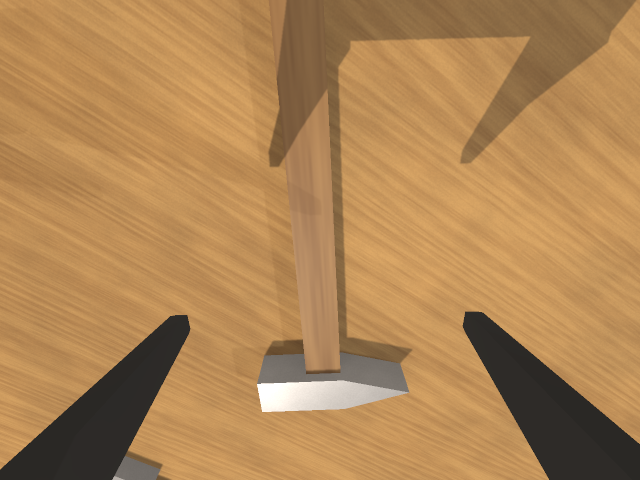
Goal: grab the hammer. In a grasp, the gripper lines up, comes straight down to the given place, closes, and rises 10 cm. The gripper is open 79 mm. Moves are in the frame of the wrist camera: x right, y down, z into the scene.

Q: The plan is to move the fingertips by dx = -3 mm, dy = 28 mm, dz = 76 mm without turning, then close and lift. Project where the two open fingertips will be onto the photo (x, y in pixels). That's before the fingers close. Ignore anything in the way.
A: (245, 334) and (391, 332)

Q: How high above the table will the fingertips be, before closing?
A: 5 mm

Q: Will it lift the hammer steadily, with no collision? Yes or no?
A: Yes
